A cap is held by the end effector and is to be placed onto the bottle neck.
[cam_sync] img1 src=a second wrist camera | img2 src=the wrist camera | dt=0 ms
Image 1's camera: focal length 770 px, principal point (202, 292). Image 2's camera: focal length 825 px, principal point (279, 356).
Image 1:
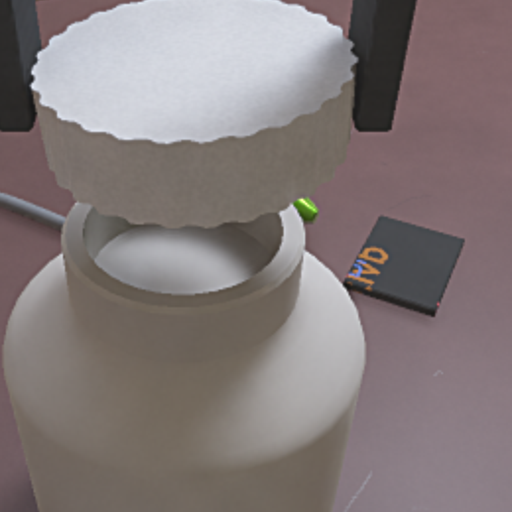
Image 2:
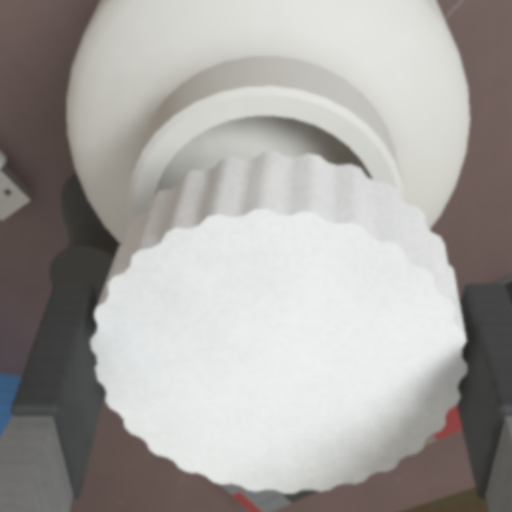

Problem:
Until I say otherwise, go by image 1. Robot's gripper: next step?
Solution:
Tilt the cap's rear end 3.3° right, pivoting on its leading end. Shift the cap 0.26 cm left and 0.19 cm away from the camera. Then slide it straight on.
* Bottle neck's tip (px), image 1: (183, 226)
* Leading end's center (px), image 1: (197, 136)
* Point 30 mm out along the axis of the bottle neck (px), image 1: (181, 77)
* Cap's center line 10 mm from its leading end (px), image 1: (194, 81)
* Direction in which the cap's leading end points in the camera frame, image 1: [0.05, 0.74, 0.68]
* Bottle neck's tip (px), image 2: (266, 222)
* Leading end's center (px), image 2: (282, 308)
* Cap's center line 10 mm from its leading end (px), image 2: (278, 352)
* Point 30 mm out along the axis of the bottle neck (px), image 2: (264, 340)
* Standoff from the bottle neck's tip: 2.04 cm
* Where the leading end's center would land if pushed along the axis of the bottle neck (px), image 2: (282, 232)
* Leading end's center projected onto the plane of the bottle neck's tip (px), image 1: (197, 232)
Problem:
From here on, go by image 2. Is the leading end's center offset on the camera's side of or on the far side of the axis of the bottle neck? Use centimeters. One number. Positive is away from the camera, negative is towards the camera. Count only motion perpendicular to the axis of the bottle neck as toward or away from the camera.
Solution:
0.18
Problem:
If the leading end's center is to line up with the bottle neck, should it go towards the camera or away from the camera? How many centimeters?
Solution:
0.18 cm towards
